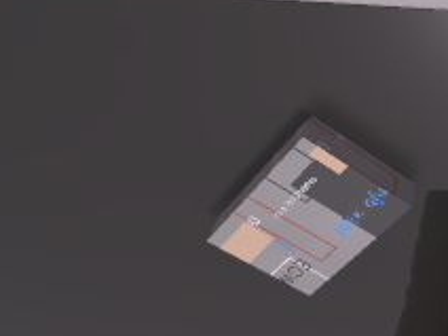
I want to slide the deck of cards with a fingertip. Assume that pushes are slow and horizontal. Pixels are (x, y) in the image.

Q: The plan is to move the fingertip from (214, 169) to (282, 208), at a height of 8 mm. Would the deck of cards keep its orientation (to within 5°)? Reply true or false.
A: false

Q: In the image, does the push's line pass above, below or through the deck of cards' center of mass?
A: Below it

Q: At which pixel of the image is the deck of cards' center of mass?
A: (310, 212)

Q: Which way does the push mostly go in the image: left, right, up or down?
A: right
